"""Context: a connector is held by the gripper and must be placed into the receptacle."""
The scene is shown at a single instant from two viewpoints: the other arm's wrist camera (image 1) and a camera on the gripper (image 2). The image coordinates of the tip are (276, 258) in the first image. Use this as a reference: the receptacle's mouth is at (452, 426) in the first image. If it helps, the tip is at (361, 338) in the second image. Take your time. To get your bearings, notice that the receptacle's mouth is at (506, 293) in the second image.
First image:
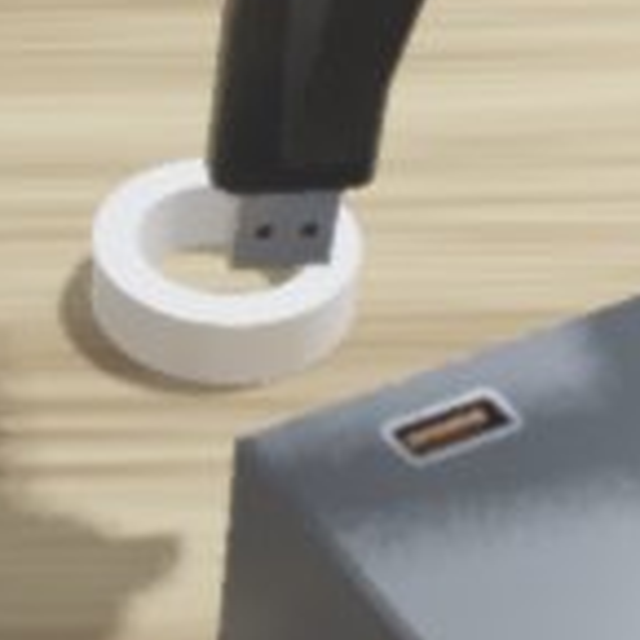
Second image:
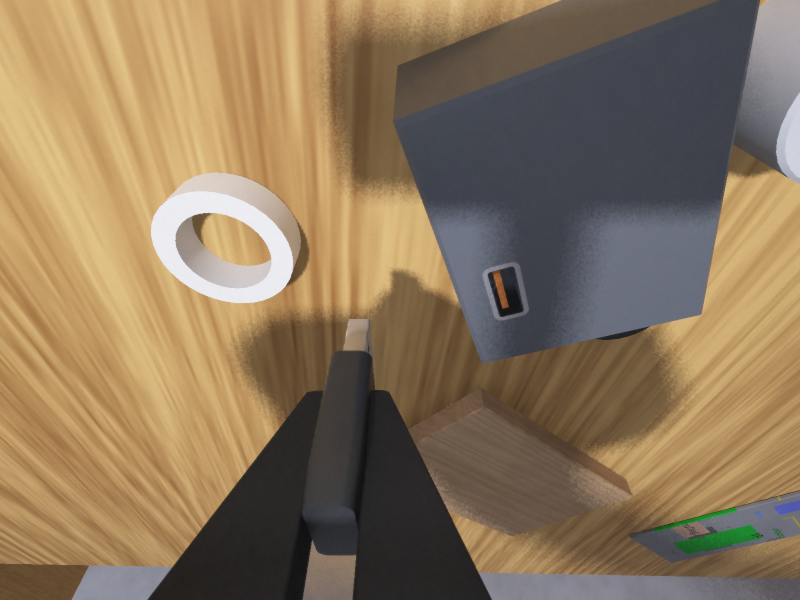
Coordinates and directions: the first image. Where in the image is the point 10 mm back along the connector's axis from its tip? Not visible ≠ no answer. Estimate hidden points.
(286, 188)
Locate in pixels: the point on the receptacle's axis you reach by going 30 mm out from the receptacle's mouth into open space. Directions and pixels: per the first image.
(488, 205)
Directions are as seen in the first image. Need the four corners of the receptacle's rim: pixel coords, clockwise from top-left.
(388, 430), (487, 394), (515, 423), (415, 460)
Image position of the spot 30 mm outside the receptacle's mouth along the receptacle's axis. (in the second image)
(545, 428)
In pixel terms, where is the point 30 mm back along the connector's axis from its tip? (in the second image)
(343, 469)
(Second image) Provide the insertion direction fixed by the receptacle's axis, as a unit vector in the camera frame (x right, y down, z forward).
[-0.01, -0.66, 0.75]
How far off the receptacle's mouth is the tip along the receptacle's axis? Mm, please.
0 mm
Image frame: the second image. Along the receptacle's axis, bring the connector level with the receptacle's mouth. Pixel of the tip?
(361, 337)
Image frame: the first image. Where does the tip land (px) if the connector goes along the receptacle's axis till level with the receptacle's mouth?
(276, 261)
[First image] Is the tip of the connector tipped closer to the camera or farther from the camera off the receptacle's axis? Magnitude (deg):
closer, 1 degree
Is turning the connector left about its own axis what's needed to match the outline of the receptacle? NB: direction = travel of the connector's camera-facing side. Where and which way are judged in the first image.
no
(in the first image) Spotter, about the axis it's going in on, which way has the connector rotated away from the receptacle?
Clockwise
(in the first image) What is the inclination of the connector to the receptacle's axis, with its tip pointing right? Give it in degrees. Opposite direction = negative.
-2
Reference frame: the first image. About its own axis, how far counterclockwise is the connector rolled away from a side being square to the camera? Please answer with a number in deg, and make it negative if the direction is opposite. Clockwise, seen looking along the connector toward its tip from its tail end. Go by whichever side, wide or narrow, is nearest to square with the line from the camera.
17
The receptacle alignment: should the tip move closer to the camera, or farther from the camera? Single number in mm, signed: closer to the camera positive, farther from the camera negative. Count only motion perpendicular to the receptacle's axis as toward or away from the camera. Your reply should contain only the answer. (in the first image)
25
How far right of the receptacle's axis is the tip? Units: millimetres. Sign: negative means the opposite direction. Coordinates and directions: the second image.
-31
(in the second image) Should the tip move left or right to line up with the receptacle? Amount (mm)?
right, 31 mm
